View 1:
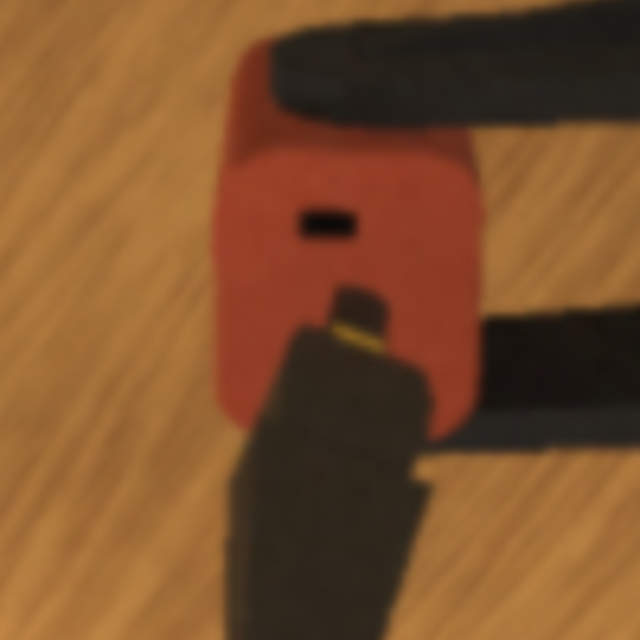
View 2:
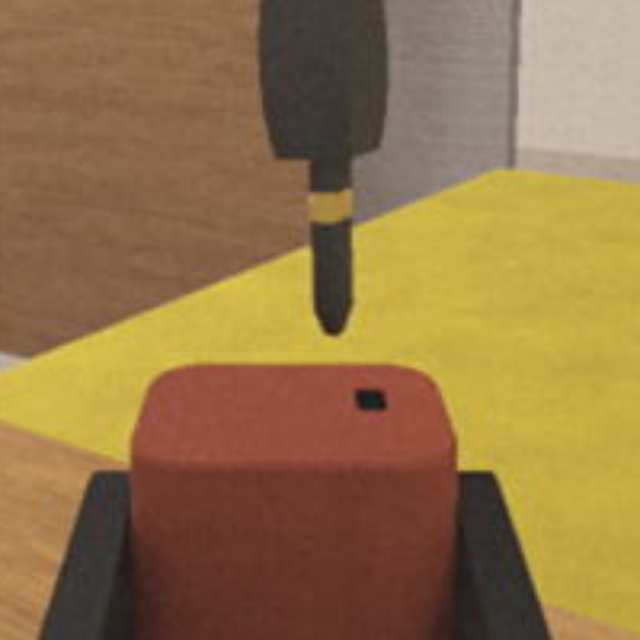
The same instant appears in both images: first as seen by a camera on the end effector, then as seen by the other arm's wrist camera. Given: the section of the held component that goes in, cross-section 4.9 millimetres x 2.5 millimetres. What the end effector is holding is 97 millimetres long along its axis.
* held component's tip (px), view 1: [362, 294]
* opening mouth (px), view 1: [327, 224]
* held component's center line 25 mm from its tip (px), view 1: [338, 432]
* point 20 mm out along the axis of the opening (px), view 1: [327, 314]
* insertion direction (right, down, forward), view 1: [0.03, -0.34, 0.94]
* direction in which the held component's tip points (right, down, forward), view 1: [0.11, -0.37, 0.92]
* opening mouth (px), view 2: [370, 399]
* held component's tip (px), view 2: [334, 333]
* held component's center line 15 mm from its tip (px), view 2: [329, 165]
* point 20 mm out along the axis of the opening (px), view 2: [373, 186]
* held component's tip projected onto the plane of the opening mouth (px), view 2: [334, 412]
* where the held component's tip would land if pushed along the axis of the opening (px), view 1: [361, 262]
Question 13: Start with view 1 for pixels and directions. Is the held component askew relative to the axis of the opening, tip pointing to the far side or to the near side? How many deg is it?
2° to the near side
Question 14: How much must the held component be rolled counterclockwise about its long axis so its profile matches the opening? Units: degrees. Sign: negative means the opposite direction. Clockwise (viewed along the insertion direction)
+20
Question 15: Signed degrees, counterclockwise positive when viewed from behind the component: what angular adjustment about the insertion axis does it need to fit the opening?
+20
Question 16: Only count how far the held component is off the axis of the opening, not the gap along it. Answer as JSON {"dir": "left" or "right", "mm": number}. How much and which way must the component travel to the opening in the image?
{"dir": "left", "mm": 3}
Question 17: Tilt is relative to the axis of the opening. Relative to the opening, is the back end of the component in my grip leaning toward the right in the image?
No
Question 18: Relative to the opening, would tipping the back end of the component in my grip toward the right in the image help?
Yes
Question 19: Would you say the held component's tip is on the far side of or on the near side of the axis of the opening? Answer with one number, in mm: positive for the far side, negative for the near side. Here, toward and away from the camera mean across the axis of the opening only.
+4
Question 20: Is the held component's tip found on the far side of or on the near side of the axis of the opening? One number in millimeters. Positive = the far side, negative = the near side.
+4
